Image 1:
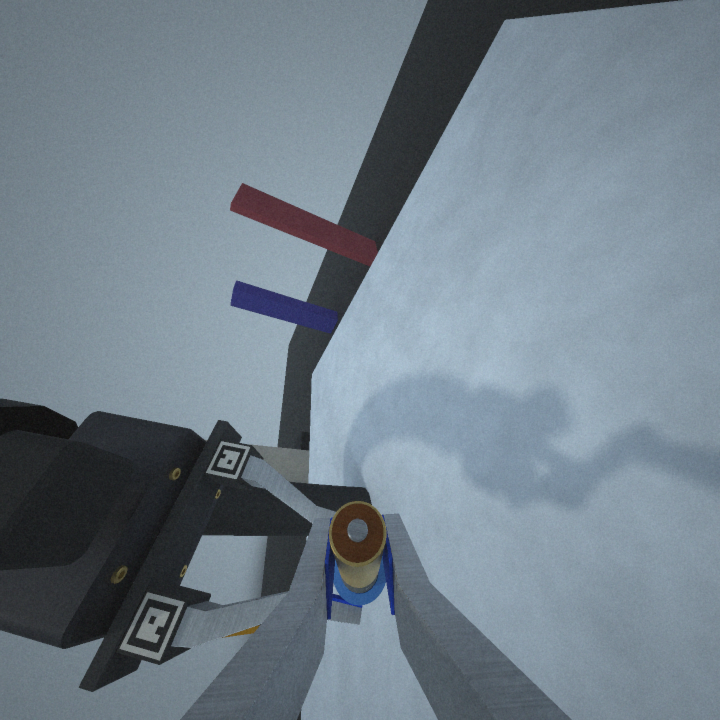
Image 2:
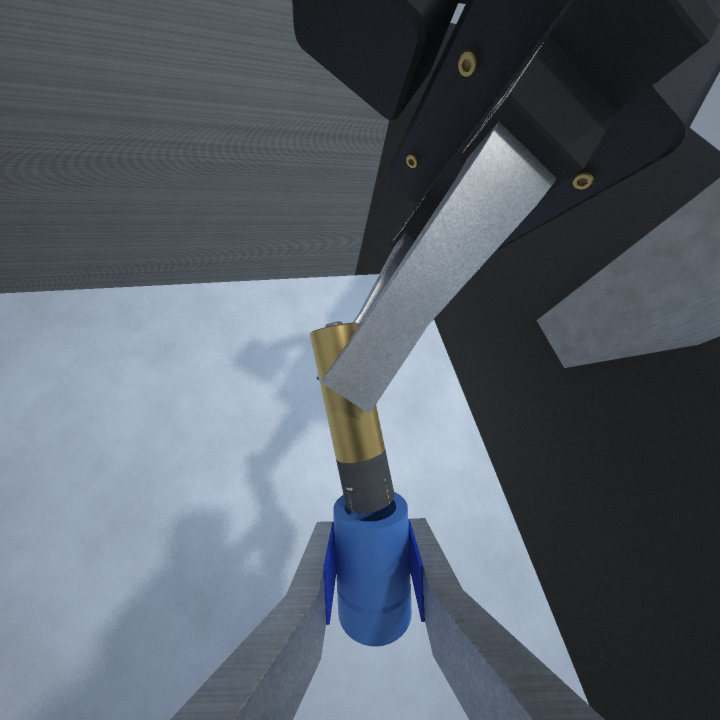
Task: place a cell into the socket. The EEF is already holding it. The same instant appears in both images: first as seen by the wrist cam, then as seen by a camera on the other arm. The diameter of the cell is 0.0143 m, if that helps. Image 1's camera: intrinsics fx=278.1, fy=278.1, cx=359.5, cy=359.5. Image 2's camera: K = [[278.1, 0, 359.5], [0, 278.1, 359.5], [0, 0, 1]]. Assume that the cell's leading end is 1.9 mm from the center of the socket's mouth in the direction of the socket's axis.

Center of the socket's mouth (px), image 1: (359, 568)
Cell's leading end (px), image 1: (359, 568)
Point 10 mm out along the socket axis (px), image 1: (358, 568)
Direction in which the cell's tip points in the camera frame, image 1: [0.01, 0.71, 0.70]
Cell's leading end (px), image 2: (370, 499)
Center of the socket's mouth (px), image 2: (370, 505)
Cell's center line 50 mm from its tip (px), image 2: (334, 327)
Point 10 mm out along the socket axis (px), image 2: (368, 471)
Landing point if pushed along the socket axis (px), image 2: (370, 505)
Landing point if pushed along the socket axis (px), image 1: (359, 568)
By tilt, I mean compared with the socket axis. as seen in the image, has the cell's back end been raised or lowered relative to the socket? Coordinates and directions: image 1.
it's been raised.
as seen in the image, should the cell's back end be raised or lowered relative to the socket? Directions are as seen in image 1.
it should be lowered.
